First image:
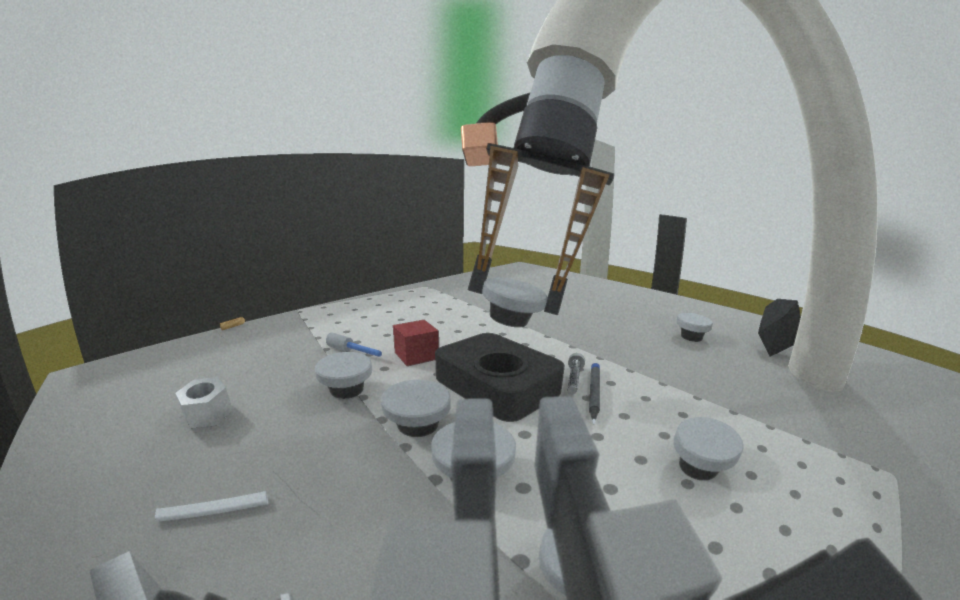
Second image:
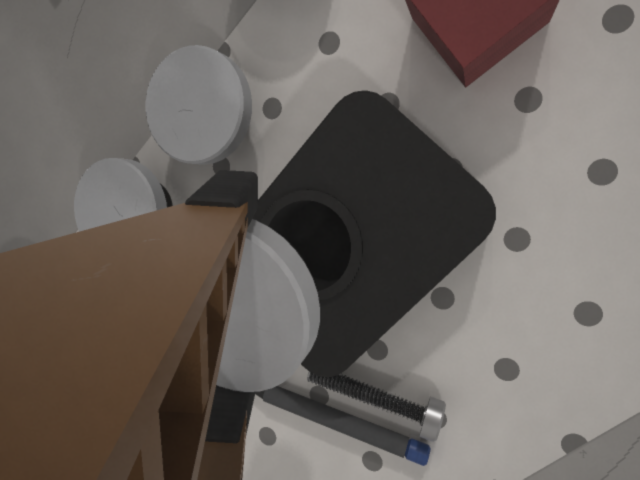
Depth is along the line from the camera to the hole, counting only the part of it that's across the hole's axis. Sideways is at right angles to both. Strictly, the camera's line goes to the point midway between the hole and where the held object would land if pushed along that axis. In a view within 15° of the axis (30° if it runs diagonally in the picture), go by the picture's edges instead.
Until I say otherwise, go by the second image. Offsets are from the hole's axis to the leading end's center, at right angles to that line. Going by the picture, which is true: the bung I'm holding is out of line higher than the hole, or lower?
lower
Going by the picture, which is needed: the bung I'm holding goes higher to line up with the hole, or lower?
higher
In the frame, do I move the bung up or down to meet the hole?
up
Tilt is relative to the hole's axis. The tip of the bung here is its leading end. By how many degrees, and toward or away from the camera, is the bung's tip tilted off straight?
6 degrees, toward the camera.
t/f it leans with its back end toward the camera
false
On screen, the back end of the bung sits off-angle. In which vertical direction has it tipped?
Down
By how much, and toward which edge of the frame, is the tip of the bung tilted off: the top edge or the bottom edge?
10° toward the top edge
